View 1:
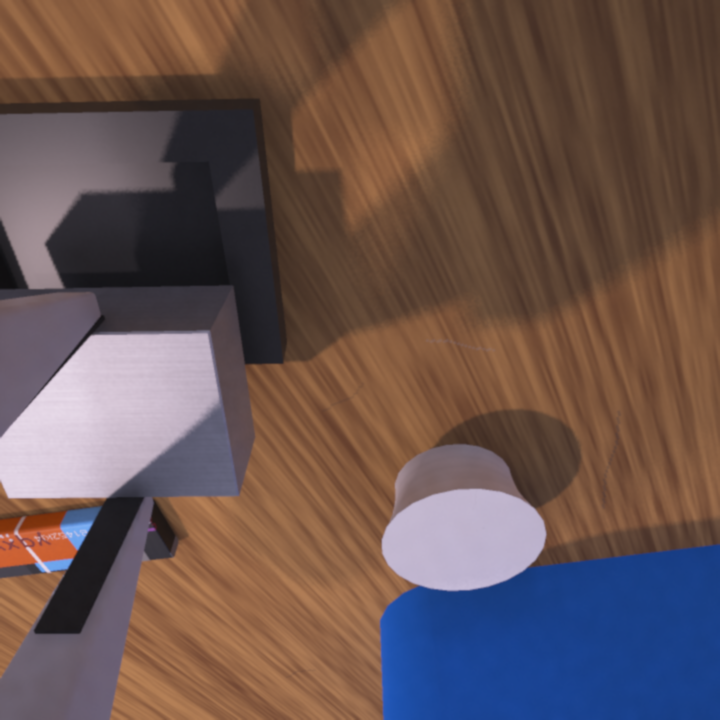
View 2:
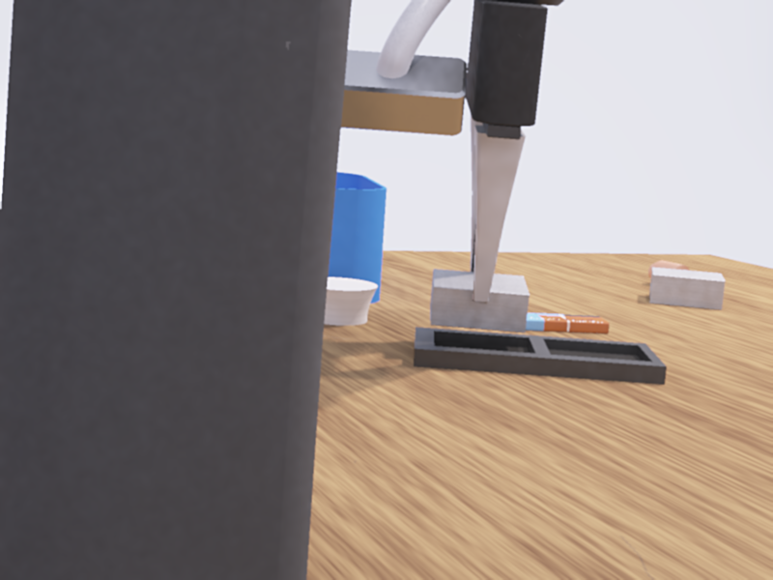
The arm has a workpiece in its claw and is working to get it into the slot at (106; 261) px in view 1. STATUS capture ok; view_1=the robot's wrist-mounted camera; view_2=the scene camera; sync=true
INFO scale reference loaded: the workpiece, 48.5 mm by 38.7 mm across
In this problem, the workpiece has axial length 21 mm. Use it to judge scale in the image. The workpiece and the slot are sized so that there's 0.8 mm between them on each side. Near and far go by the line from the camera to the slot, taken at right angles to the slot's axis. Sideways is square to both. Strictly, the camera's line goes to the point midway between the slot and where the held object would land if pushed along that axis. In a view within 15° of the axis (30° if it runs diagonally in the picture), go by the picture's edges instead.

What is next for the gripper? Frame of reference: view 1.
Swing the workpiece's back end 4° to the right and 4° further from the camera, pivoting on its leading end. Shift the workpiece 16.5 mm to the left and 15.3 mm nearer to the camera. Then slide it straight in.
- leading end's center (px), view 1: (136, 367)
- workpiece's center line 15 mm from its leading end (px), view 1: (110, 406)
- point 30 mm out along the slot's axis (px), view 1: (42, 341)
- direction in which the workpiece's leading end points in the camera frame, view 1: [0.01, -0.51, 0.86]
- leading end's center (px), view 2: (476, 318)
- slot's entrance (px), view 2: (483, 341)
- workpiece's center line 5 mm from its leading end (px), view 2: (477, 309)
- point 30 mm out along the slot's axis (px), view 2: (487, 283)
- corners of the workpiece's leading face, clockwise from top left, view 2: (430, 305), (519, 312), (525, 333), (430, 325)
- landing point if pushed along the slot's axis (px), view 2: (475, 332)
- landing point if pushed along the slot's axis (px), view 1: (146, 348)
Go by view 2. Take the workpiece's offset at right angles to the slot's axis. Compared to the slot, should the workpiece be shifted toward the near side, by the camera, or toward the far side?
Toward the near side, 22.1 mm.
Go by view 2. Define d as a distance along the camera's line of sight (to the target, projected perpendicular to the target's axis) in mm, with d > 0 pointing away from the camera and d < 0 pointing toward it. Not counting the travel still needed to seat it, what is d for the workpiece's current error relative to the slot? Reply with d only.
22.1
